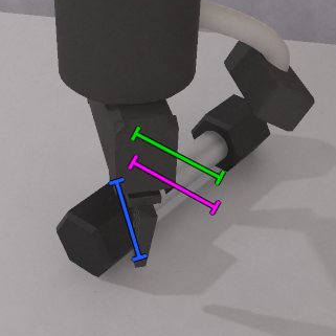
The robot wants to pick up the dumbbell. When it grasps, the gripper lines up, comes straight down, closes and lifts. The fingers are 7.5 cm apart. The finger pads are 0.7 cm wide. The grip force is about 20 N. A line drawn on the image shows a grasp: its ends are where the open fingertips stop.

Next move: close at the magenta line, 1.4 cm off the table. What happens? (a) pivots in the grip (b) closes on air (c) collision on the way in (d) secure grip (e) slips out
d
